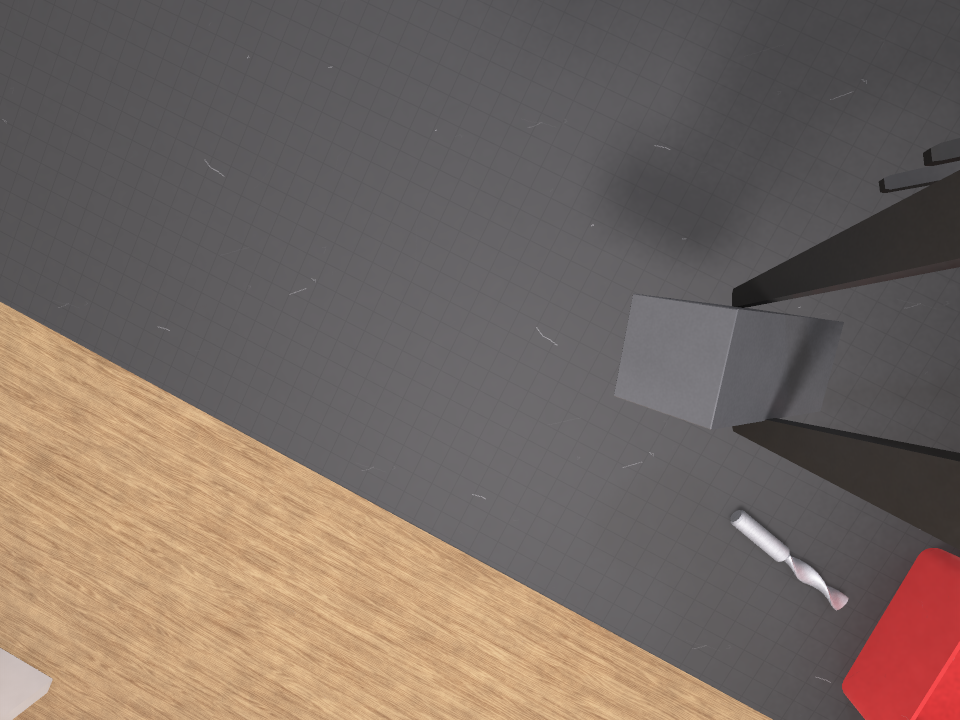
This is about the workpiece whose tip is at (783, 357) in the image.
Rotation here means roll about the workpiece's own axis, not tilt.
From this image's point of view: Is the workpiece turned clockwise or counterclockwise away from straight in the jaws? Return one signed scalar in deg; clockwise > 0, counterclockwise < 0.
13
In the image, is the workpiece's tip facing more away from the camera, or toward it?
Away
